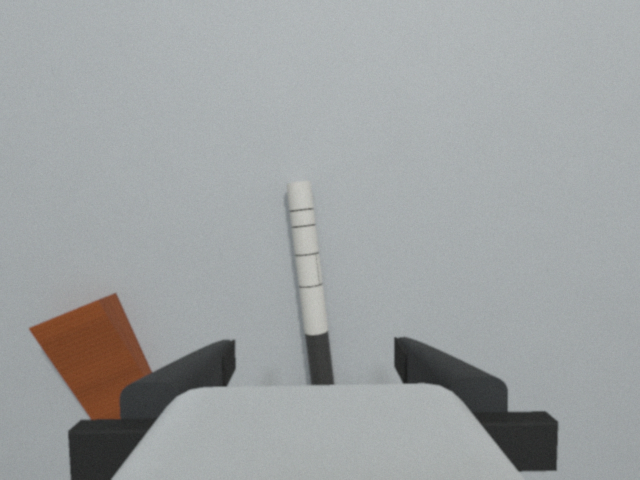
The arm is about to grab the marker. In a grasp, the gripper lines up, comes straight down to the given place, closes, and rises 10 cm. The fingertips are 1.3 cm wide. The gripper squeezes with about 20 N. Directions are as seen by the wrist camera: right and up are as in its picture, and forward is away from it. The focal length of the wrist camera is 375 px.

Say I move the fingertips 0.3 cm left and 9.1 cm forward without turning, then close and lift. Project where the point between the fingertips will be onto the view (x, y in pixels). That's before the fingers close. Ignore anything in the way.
[312, 311]

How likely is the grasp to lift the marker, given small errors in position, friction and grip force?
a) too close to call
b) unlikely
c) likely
b

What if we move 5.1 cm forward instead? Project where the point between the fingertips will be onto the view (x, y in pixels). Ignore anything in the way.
[316, 324]

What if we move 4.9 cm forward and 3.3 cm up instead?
[316, 264]

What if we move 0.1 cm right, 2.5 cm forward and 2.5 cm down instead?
[317, 388]

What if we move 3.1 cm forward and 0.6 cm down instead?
[316, 345]

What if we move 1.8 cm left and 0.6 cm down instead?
[270, 367]

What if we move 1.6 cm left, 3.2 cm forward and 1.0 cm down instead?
[282, 353]

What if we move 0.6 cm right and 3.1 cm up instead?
[330, 277]
